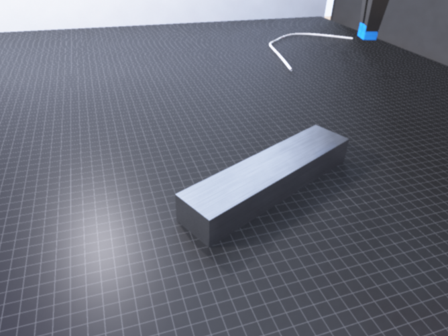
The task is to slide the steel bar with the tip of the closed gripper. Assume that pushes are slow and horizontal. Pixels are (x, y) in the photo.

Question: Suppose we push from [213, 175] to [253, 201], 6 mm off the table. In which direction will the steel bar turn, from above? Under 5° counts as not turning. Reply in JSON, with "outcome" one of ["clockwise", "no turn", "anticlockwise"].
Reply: {"outcome": "anticlockwise"}
